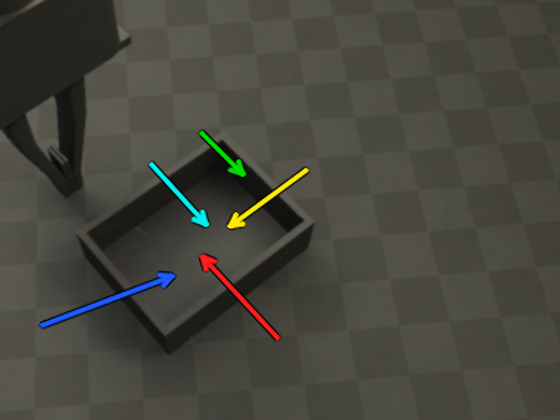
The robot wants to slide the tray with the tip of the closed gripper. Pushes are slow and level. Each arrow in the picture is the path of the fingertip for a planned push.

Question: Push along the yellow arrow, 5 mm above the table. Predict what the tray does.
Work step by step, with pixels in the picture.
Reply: The push goes from [306, 170] to [230, 226].
In the picture, it goes mostly left.
The center of mass is at [196, 243]. Projected to the push's height, it's at [197, 249].
The push's line passes through the center of mass.
Pushing left, through the center of mass, slides it with almost no turn.
Answer: It slides along with almost no turn.
